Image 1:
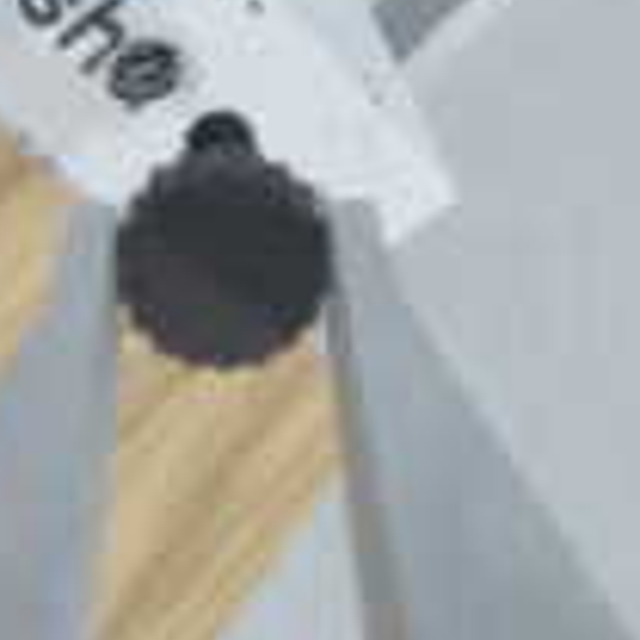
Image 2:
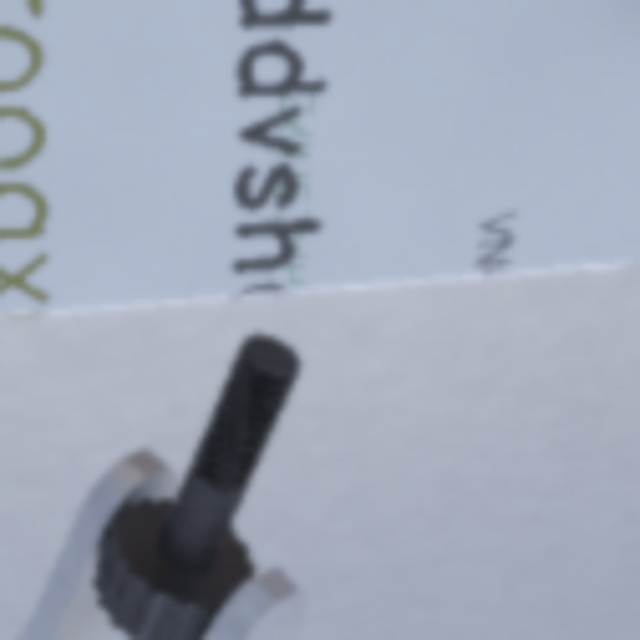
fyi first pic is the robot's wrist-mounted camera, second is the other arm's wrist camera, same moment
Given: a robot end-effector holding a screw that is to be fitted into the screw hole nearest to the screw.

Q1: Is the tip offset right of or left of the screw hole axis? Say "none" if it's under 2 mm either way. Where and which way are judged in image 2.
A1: right

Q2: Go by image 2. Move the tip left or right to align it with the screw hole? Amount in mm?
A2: 3 mm left

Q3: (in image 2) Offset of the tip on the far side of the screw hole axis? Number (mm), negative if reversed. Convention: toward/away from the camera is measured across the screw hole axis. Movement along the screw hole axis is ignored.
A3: -3

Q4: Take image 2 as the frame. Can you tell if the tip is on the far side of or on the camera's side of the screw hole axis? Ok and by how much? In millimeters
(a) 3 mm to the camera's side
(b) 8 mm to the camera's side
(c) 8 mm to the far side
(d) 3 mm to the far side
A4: a

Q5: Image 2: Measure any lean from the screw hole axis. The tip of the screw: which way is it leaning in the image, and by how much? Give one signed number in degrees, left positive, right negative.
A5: -19°

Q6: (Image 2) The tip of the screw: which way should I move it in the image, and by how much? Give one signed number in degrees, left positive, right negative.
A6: 19°

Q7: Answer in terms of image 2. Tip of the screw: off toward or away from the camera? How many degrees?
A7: Away, 7°

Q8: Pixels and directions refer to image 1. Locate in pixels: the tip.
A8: (220, 143)

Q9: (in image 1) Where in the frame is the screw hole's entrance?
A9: (148, 79)

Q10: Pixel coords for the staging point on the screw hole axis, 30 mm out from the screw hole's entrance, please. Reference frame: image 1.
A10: (215, 307)

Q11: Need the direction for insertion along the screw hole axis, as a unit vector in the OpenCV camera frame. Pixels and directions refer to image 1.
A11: [-0.19, -0.62, 0.76]

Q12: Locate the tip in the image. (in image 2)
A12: (272, 352)

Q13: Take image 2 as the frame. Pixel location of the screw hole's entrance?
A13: (247, 224)

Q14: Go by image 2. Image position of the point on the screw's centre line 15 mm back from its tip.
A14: (213, 487)

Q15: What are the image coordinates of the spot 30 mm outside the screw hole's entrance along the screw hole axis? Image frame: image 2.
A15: (240, 490)

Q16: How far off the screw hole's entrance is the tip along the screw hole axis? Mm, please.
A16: 11 mm

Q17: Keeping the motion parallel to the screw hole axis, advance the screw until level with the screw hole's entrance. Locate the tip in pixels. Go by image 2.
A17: (276, 247)

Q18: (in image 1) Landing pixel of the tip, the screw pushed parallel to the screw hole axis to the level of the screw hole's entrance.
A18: (195, 67)
